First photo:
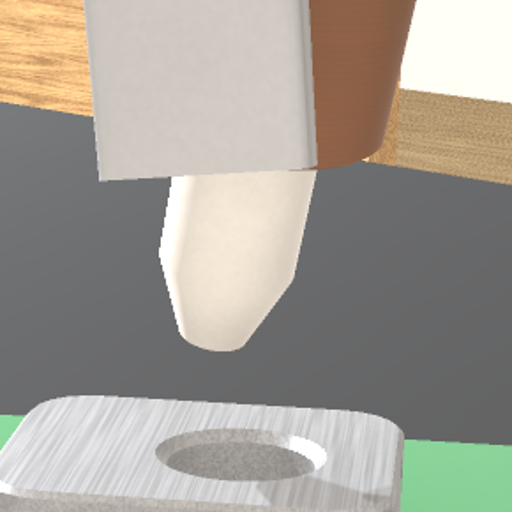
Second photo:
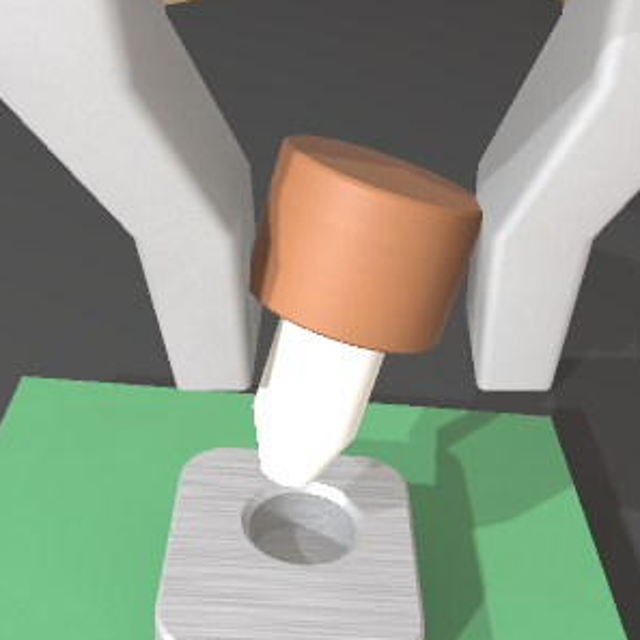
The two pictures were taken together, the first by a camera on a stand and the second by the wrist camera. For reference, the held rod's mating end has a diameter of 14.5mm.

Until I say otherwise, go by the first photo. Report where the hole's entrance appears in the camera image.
x=241, y=453
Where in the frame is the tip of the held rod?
x=212, y=334
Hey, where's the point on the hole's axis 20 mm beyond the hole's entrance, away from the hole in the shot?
x=246, y=273
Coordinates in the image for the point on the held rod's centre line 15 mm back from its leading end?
x=237, y=208
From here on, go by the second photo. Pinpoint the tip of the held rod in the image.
x=286, y=472
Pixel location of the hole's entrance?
x=303, y=520
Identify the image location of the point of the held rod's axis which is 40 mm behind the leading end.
x=378, y=200
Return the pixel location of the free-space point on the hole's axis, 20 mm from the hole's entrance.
x=315, y=413
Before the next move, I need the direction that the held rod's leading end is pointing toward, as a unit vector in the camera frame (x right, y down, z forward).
[-0.31, 0.87, 0.38]
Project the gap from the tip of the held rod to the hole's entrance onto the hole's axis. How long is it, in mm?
12.3 mm
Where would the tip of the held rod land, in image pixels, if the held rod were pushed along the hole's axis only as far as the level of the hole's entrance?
x=280, y=537
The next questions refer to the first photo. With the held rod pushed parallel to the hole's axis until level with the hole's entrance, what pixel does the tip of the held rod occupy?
x=209, y=442
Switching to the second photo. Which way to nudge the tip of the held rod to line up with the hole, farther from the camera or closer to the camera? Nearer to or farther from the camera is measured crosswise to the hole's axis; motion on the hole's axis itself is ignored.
farther
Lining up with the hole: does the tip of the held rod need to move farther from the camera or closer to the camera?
farther
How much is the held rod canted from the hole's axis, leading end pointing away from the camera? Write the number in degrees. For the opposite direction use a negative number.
-11
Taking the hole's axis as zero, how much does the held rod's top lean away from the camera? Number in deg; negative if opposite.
11
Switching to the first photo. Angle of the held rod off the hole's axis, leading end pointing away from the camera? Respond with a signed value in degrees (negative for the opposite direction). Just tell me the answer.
13
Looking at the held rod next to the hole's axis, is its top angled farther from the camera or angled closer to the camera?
closer
